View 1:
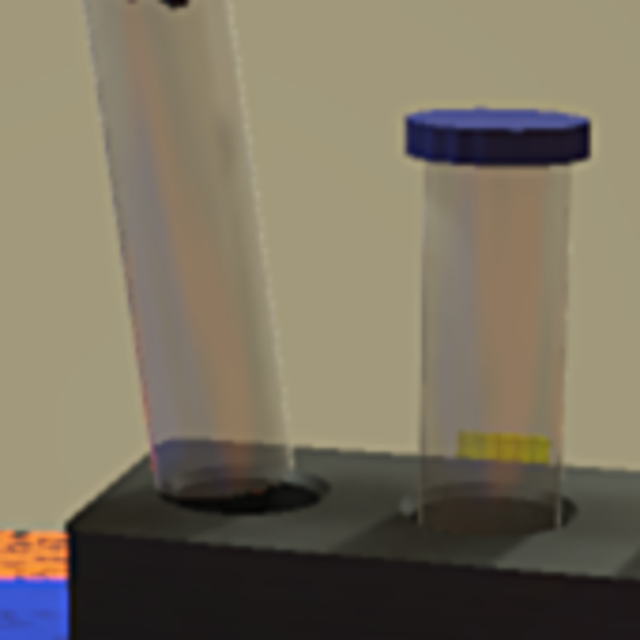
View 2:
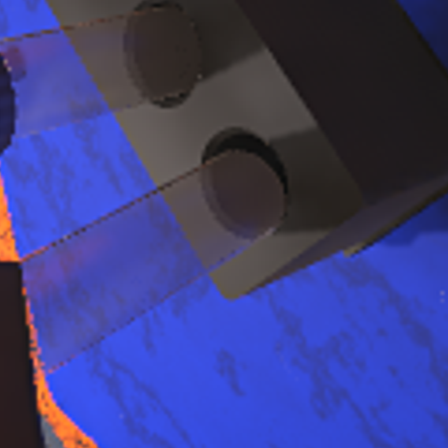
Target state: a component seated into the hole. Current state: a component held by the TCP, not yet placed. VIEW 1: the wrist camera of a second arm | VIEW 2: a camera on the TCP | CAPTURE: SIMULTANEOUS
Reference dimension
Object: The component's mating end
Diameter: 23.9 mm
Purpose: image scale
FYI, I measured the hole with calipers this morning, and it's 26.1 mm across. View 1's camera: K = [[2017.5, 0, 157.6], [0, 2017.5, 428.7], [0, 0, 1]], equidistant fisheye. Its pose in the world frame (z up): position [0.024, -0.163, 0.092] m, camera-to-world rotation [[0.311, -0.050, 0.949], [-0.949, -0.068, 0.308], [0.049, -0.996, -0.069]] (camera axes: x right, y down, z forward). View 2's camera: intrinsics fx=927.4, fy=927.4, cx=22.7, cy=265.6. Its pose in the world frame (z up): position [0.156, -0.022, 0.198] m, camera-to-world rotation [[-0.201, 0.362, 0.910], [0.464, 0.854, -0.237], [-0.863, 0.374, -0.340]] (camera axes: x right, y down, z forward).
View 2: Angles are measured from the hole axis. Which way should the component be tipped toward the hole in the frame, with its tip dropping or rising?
dropping
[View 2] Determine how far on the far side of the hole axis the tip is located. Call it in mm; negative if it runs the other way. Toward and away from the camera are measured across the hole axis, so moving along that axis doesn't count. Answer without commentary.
-1.9
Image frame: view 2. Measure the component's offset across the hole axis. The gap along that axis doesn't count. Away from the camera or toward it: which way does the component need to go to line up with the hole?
away
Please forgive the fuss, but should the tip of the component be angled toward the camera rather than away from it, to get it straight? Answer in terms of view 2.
Yes
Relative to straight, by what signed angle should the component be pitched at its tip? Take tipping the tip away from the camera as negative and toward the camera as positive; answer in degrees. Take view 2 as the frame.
+4°
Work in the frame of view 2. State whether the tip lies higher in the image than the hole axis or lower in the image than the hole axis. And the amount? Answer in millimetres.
lower, 2.7 mm
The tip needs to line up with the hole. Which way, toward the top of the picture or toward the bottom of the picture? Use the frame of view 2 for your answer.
up
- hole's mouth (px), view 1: [244, 489]
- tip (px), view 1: [225, 481]
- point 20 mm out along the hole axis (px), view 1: [244, 375]
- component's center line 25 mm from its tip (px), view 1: [205, 339]
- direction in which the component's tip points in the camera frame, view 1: [0.14, 0.96, 0.25]
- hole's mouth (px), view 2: [242, 184]
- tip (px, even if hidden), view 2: [247, 193]
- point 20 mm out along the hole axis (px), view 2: [187, 203]
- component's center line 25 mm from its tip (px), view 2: [186, 228]
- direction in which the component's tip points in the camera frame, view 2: [0.73, -0.38, 0.57]
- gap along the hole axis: 1.5 mm
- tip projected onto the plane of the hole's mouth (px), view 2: [251, 192]
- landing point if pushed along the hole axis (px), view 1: [225, 489]
